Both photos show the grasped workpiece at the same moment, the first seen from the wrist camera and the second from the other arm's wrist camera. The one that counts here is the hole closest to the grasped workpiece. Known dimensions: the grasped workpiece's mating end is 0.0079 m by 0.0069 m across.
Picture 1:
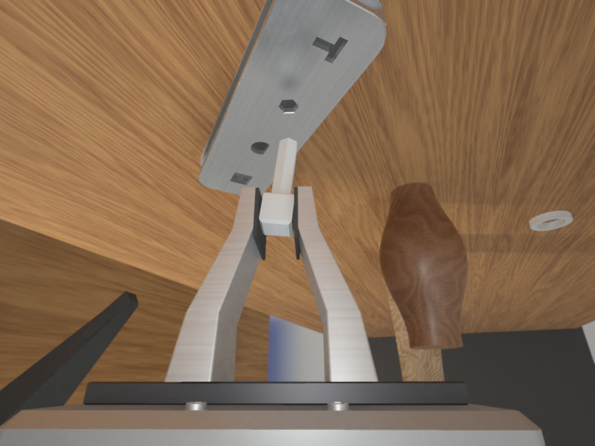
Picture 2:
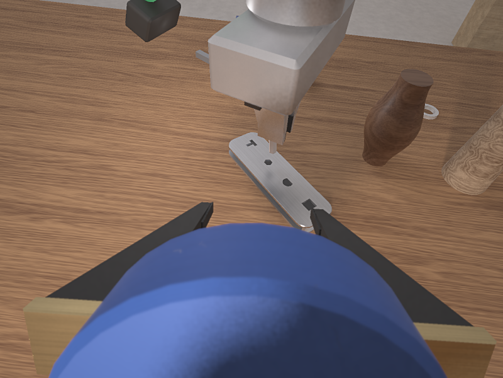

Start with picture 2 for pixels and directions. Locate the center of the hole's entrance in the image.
(268, 162)
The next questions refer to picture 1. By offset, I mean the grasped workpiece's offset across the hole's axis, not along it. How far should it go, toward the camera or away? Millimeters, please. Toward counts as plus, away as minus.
+3 mm
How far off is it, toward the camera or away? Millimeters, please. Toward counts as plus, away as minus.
-3 mm
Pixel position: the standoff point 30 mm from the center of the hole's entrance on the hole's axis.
(287, 167)
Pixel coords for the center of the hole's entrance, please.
(288, 106)
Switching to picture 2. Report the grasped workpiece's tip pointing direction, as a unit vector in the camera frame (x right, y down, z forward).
[0.04, 0.58, 0.81]
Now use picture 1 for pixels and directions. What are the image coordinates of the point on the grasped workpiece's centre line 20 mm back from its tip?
(282, 185)
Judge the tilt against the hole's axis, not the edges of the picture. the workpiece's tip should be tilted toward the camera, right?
yes
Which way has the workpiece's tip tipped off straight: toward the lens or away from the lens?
Away from the lens, by 3.5°.
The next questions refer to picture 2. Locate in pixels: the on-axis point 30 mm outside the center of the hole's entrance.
(271, 140)
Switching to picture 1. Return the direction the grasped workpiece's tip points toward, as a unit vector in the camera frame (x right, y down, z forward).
[0.10, -0.88, 0.47]
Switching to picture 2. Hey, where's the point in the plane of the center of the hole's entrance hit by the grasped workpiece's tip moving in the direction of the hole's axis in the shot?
(270, 163)
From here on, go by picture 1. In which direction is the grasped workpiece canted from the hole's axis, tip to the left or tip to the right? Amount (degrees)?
5.9 degrees right
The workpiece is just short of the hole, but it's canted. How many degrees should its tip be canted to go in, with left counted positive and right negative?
+5.9°
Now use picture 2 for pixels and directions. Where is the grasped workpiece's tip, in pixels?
(272, 151)
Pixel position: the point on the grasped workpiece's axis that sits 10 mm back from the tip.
(272, 143)
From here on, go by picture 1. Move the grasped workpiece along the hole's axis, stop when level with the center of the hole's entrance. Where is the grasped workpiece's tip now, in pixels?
(289, 111)
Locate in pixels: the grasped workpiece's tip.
(288, 144)
